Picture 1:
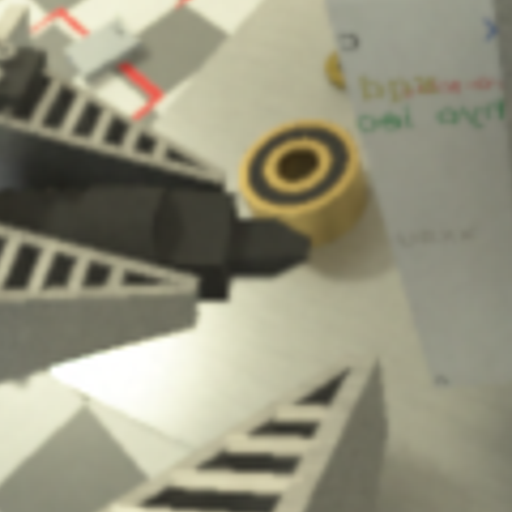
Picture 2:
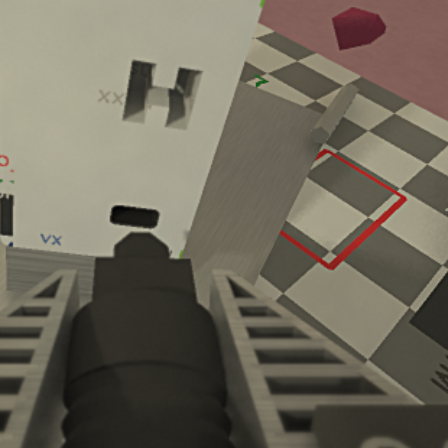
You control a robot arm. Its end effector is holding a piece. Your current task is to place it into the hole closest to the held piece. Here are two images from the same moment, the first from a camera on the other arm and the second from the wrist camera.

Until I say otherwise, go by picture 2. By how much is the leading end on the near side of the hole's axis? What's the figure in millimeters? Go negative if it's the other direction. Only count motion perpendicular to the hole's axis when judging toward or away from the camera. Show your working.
Picture 2: leading end at (140, 236), hole at (134, 217)
Picture 1: leading end at (309, 249), hole at (422, 281)
Let g be the gap along the axis, d the offset away from picture 2's camera, and s the offset to the right in picture 2
s ≈ 1.5 mm
In picture 2 it looks 4.4 mm out along the axis: 0.68 g + 0.73 d - 0.01 s = 4.4
In picture 1 it looks 21.5 mm out along the axis: 0.99 g - 0.09 d + 0.09 s = 21.5
Solving: g = 20.4 mm, d = -13.0 mm
Answer: 13.0
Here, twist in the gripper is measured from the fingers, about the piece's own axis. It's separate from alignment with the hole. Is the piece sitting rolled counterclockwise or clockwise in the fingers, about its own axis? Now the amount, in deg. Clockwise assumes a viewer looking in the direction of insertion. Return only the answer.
3 degrees clockwise
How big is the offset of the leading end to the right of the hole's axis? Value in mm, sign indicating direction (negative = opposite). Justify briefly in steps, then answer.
Leading end at (140, 236), hole at (134, 217)
Gap along the axis ≈ 20.3 mm
Pushed straight in, it lands at (140, 180)
Its miss has a component of 5.6 px right
Scale that way ≈ 3.74 px/mm
Offset = 5.6 / 3.74 = 1.5 mm
Answer: 1.5
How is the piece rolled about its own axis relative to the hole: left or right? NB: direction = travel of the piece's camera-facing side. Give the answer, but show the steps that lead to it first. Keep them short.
Across its leading end, its midline runs from (129, 236) to (151, 236)
Matched to the hole, that would run from (129, 234) to (150, 237)
So it's rolled about 7° left
Answer: left
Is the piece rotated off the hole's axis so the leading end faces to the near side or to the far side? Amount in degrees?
10 degrees to the far side
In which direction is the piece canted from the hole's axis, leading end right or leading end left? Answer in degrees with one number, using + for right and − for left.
-1
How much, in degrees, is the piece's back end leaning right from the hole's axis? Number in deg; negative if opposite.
1
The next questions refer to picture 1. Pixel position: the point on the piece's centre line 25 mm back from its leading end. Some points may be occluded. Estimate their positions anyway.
(184, 245)
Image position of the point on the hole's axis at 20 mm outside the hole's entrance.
(326, 288)
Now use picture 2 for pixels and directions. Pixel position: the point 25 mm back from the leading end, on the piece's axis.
(143, 311)
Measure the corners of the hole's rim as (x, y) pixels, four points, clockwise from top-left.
(113, 205), (159, 211), (154, 228), (110, 222)
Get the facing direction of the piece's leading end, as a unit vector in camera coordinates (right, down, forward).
[-0.03, -0.54, 0.84]
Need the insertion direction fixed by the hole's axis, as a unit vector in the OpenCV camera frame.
[0.00, -0.68, 0.73]
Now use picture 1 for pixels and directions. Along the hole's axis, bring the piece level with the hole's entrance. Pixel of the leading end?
(412, 240)
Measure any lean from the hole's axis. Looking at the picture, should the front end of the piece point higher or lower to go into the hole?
higher
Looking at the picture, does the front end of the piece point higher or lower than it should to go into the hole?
lower
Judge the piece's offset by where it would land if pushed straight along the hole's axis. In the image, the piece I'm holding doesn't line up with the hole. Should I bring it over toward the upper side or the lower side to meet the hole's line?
lower
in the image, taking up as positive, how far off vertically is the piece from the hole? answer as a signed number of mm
+8.0 mm
